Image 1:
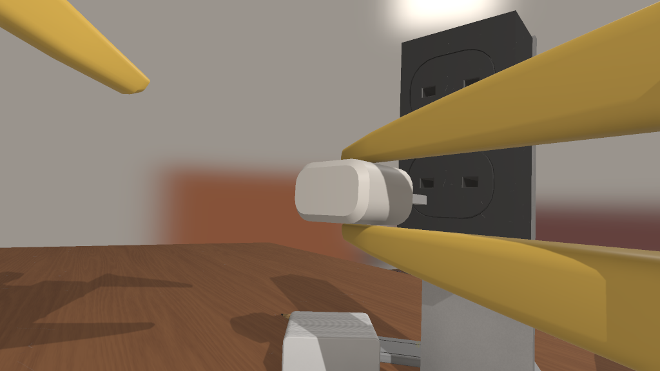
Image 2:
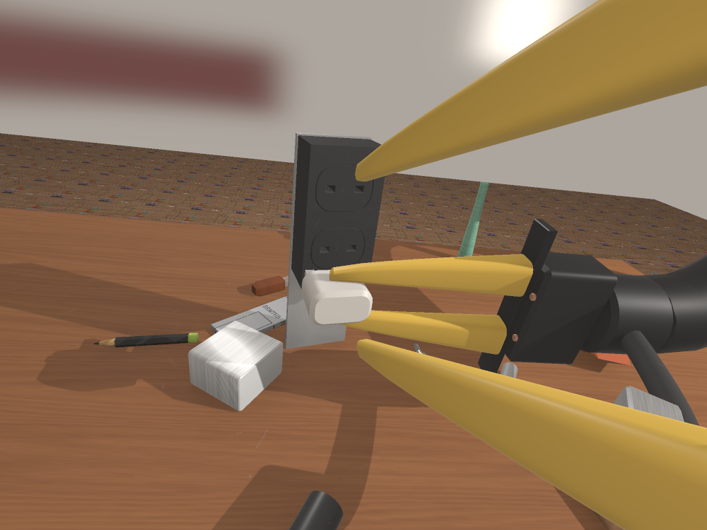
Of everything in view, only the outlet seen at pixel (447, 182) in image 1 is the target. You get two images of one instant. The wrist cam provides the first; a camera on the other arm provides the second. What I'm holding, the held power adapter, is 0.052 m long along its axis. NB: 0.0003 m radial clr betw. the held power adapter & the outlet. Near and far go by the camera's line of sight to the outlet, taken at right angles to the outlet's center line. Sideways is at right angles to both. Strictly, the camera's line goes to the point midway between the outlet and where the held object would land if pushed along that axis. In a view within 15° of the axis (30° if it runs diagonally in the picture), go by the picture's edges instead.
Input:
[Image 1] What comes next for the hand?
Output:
Swing the held power adapter's back end 5° toward the viewer, pivoting on its tip. Move the held power adapter 11.4 mm toward the top of the picture and 14.8 mm toward the viewer. Then guide it straight in.
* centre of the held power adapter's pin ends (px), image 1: (401, 200)
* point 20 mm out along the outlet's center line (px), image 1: (430, 179)
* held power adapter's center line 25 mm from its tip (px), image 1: (368, 196)
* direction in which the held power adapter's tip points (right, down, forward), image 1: [0.70, 0.09, 0.71]
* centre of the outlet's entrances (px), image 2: (338, 248)
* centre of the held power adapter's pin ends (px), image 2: (324, 271)
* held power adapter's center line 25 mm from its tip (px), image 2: (332, 288)
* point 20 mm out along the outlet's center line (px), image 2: (347, 260)
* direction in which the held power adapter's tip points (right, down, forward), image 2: [-0.27, -0.42, 0.87]
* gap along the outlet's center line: 16.8 mm
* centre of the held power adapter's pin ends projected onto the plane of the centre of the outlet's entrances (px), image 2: (317, 261)
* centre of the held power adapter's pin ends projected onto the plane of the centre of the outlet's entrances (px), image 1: (417, 201)
